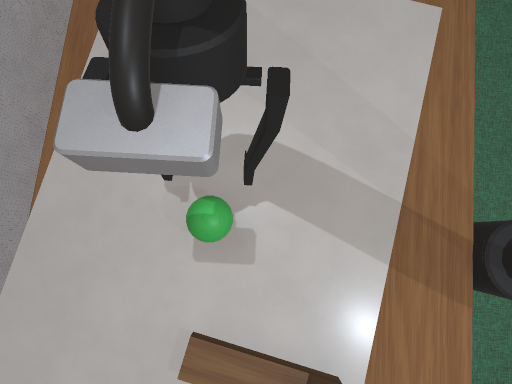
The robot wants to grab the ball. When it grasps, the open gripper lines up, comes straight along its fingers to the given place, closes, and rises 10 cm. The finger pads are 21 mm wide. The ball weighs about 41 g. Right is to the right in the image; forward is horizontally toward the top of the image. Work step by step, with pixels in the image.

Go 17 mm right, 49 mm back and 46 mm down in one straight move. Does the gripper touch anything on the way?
Path of the gripper's tip: (209, 174) to (229, 225)
Height above the table: 62 mm to 16 mm
After 43 mm, a finger hits the ball at (187, 213).
Answer: Yes.
